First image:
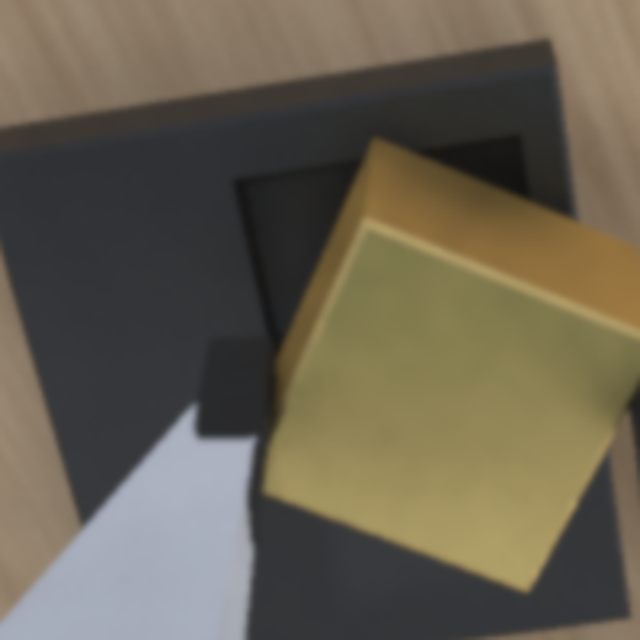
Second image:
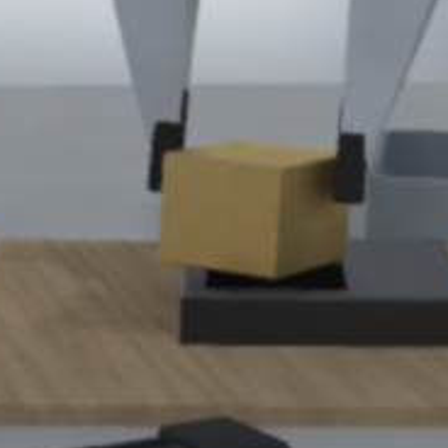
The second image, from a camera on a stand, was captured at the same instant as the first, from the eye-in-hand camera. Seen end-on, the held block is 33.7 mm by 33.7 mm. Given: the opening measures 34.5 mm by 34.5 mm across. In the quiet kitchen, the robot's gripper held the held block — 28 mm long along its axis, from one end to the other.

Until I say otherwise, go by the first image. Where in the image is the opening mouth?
[400, 290]

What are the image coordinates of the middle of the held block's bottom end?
[450, 312]

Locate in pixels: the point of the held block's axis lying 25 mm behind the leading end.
[450, 406]

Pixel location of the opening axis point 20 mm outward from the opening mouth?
[398, 360]

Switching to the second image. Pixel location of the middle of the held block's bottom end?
[253, 261]

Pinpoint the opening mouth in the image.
[276, 275]

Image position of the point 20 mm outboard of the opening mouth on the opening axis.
[279, 196]

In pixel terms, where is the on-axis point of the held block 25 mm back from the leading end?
[259, 162]

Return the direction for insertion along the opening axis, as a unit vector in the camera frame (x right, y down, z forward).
[-0.05, 1.00, 0.04]

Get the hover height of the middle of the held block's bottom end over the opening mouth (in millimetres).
3.0 mm

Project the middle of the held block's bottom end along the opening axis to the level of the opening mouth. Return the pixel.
[253, 272]

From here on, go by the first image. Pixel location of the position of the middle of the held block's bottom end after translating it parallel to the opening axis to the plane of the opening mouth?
[449, 303]

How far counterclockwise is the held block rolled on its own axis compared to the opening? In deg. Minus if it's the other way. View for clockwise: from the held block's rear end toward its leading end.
-33

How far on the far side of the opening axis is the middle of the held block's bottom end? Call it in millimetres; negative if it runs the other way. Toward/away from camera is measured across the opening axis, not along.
1.7

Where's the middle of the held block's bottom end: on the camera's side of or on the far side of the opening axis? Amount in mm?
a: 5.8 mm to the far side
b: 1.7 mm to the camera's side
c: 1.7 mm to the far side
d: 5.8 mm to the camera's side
c

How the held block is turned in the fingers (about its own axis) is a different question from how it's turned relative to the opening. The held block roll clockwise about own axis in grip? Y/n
yes

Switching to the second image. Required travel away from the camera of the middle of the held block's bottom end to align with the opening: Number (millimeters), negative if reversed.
-2.6

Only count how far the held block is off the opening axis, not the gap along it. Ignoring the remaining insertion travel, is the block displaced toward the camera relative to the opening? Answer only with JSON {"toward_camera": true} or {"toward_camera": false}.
{"toward_camera": false}

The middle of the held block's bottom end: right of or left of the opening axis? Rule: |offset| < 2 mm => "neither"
left
